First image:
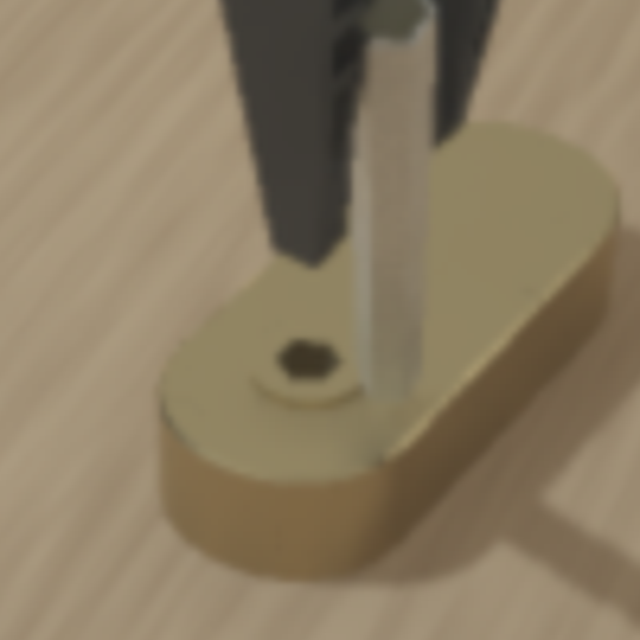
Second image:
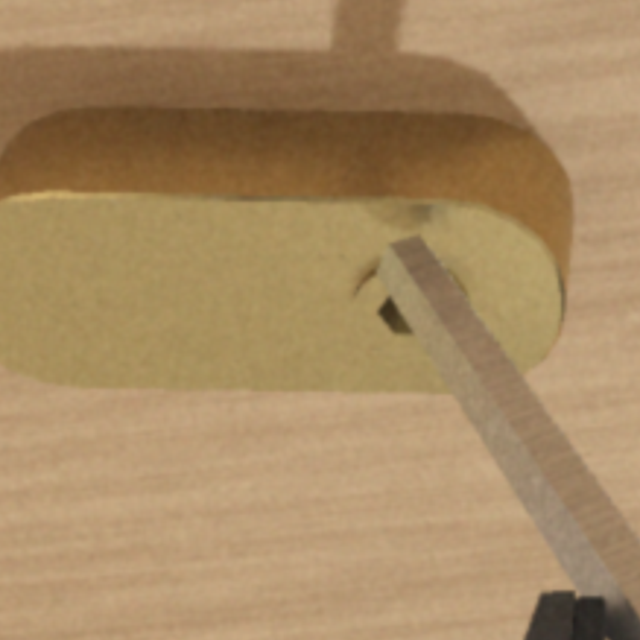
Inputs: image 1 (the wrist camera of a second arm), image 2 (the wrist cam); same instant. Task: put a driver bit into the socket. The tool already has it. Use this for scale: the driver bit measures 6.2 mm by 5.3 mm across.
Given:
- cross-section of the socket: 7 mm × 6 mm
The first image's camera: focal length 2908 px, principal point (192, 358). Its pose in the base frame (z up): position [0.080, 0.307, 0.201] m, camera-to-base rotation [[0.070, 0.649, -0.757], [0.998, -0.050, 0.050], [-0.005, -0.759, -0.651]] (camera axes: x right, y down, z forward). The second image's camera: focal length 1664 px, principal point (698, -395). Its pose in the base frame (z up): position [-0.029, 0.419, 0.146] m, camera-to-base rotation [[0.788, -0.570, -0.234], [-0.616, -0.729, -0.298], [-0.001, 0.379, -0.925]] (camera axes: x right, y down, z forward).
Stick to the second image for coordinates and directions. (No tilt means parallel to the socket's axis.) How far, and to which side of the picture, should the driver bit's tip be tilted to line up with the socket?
23° to the right

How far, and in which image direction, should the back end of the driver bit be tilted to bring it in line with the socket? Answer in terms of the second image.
23° to the left

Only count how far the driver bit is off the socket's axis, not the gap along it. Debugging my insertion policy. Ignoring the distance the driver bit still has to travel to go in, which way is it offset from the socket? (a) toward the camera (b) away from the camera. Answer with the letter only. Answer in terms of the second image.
a

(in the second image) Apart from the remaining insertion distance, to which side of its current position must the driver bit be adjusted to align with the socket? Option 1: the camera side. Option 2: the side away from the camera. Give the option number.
2

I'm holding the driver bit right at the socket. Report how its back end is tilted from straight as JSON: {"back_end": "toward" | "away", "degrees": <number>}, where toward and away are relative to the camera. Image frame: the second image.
{"back_end": "toward", "degrees": 22}

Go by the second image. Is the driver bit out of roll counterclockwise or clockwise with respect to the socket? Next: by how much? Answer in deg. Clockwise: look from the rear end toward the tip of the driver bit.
Counterclockwise, 1°
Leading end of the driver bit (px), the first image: (389, 377)
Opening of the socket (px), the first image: (308, 360)
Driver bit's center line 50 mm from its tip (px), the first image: (390, 184)
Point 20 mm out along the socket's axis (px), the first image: (313, 198)
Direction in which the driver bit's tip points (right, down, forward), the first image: [0.06, 0.31, 0.95]
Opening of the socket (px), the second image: (410, 313)
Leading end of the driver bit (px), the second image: (405, 262)
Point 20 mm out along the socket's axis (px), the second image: (375, 481)
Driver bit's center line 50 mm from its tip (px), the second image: (614, 571)
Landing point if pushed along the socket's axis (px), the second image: (409, 241)
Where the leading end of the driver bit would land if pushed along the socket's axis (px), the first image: (388, 398)
